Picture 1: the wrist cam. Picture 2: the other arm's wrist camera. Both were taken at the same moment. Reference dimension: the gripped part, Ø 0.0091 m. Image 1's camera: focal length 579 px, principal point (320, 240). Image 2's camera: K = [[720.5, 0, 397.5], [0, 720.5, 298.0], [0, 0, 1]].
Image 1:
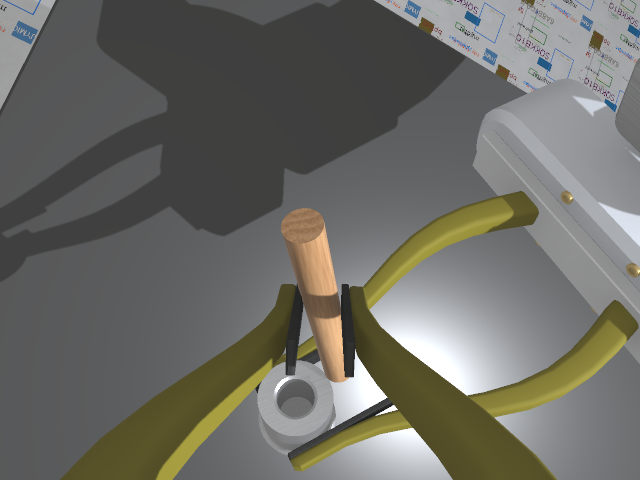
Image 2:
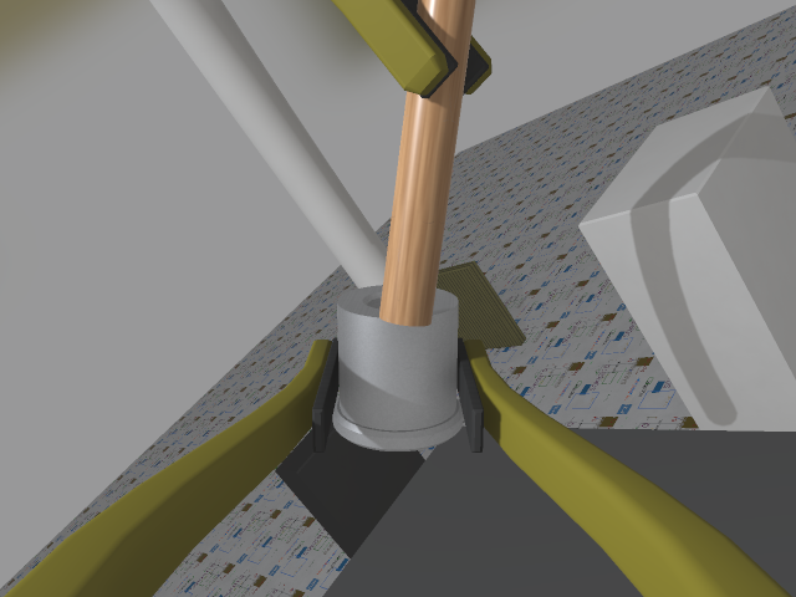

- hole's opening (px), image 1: (295, 396)
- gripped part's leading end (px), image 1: (338, 368)
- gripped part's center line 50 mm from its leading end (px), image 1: (318, 289)
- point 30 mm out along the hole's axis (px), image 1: (292, 365)
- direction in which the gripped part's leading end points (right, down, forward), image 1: [0.12, 0.57, 0.81]
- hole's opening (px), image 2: (397, 300)
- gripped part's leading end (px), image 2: (405, 319)
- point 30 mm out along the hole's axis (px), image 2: (397, 142)
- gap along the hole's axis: 1.1 mm
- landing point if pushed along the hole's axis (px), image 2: (405, 325)
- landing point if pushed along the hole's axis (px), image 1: (338, 369)
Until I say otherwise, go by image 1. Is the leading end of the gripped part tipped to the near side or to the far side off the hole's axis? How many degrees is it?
near side, 4 degrees
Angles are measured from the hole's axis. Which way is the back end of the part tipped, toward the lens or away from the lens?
Away from the lens
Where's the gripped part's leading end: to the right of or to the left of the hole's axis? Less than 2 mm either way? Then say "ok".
right
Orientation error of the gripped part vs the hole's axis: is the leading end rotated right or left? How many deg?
right, 8 degrees
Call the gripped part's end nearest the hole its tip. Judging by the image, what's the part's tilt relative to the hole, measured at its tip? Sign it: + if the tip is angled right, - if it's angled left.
8°
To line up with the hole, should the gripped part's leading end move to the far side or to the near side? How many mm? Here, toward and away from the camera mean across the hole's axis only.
near side, 8.9 mm
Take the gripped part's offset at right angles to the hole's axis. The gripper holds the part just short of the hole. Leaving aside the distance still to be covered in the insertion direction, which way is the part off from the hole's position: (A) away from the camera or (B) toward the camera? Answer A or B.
A
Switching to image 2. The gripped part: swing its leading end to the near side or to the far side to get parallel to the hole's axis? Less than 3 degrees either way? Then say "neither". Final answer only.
far side
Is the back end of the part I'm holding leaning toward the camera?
No.
